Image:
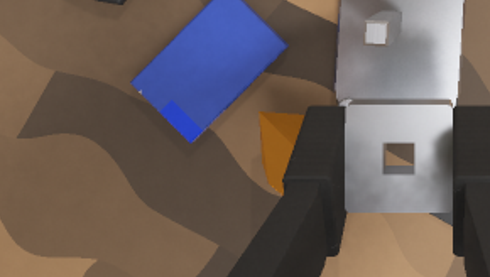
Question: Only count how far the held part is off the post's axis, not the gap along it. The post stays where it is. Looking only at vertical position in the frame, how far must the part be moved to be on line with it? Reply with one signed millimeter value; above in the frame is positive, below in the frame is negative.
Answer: +27.6 mm
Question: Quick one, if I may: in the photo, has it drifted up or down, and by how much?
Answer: Down, 27.6 mm
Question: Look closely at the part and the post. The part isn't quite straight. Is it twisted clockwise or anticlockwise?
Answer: anticlockwise
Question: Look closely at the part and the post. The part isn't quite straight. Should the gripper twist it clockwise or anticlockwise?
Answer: clockwise
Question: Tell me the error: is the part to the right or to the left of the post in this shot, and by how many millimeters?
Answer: To the right, 7.5 millimeters
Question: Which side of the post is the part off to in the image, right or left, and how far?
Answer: Right, 7.5 mm
